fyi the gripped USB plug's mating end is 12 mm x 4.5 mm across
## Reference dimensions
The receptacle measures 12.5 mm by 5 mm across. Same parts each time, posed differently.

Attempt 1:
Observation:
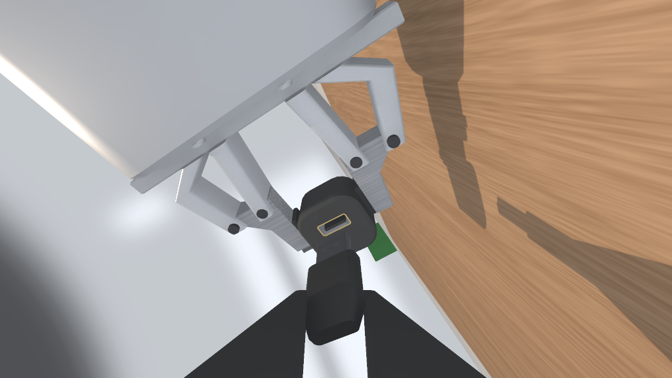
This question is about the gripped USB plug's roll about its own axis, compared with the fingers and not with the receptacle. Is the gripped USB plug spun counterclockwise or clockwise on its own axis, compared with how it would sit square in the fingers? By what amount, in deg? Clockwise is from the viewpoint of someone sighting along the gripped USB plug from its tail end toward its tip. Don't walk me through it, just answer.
Counterclockwise, 31 degrees
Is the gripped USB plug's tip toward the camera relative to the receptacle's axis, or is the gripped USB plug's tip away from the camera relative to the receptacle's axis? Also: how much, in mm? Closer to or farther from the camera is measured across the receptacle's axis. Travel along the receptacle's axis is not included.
0 mm
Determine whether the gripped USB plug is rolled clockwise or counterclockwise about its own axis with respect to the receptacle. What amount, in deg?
0 degrees
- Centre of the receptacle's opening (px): (334, 225)
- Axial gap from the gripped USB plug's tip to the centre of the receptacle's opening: 10 mm

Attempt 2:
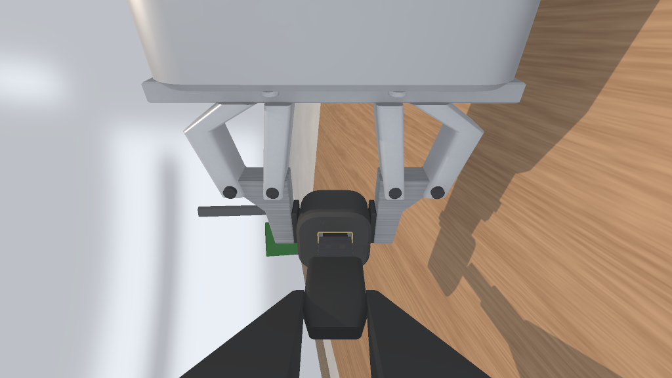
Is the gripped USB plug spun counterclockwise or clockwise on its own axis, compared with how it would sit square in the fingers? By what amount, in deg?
0 degrees
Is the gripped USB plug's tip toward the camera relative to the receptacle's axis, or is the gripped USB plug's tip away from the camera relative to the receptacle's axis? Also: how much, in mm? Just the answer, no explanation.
0 mm
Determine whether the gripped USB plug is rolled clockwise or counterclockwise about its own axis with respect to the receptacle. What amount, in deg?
0 degrees
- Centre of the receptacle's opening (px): (335, 237)
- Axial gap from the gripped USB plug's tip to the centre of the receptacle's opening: 2 mm

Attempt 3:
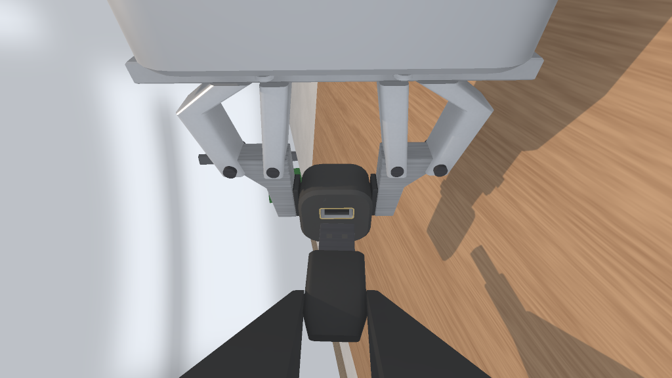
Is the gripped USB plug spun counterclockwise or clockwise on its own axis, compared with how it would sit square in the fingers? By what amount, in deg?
0 degrees
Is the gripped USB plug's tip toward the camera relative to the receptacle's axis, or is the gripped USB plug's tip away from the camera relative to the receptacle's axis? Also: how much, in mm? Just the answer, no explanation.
Toward, 2 mm
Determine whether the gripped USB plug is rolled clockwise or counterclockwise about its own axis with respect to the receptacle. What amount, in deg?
Clockwise, 1 degree
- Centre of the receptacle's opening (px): (336, 213)
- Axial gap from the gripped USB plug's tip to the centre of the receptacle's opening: 8 mm

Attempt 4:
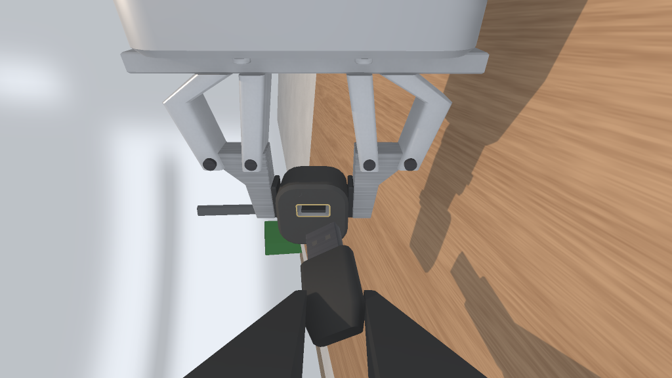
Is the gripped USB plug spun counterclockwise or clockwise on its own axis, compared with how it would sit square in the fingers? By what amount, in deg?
Counterclockwise, 28 degrees
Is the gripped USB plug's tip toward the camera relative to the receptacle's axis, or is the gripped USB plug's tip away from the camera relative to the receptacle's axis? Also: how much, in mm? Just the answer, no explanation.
Away, 2 mm
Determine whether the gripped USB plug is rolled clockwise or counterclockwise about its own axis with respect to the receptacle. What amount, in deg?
Counterclockwise, 29 degrees
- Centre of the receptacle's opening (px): (313, 210)
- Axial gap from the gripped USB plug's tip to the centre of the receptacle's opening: 11 mm

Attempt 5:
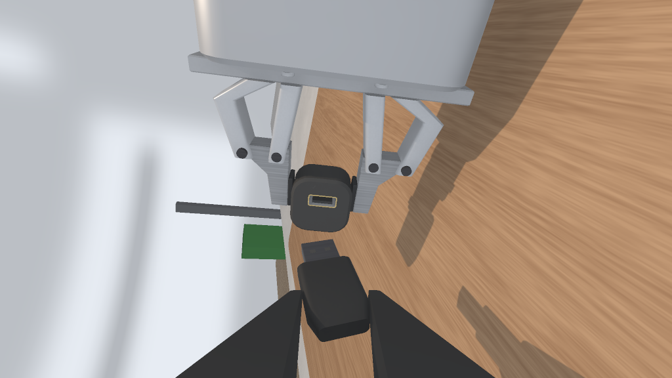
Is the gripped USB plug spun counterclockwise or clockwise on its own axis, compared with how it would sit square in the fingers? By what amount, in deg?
0 degrees
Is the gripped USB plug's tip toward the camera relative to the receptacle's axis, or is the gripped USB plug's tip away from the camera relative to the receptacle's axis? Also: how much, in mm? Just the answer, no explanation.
Away, 1 mm
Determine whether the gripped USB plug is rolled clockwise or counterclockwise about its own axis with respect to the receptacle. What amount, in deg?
Counterclockwise, 7 degrees
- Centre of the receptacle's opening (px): (322, 201)
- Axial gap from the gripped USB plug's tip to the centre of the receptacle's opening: 31 mm

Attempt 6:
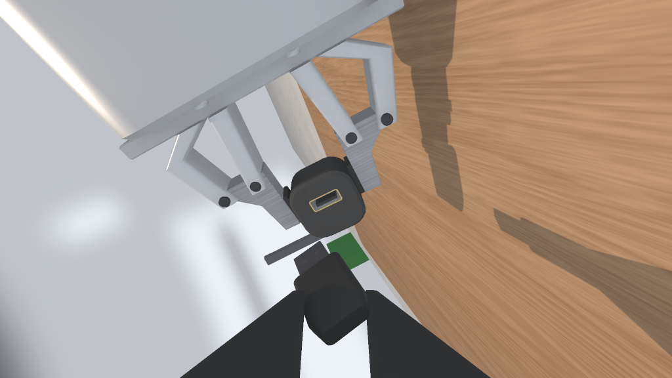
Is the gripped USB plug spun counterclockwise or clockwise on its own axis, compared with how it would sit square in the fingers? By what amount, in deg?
Counterclockwise, 30 degrees
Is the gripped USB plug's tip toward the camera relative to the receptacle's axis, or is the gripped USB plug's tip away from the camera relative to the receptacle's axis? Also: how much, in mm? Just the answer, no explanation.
Away, 11 mm
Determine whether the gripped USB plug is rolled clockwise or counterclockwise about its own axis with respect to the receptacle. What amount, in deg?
Counterclockwise, 2 degrees
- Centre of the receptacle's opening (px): (325, 200)
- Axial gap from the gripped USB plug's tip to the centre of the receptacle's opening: 20 mm

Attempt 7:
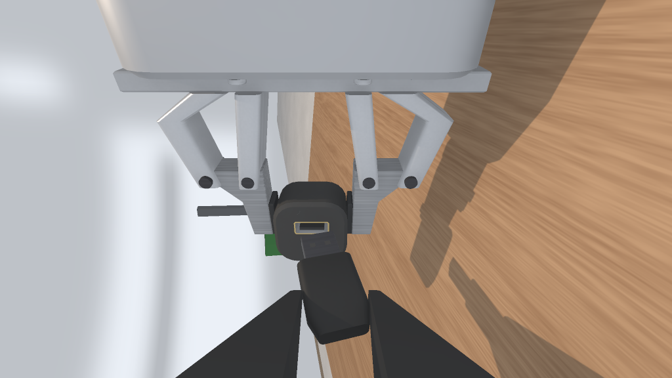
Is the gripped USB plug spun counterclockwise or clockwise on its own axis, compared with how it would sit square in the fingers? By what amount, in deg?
Clockwise, 1 degree
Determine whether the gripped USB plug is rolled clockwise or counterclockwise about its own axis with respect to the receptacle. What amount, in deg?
0 degrees
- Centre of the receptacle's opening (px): (311, 228)
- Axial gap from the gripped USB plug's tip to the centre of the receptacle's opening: 6 mm
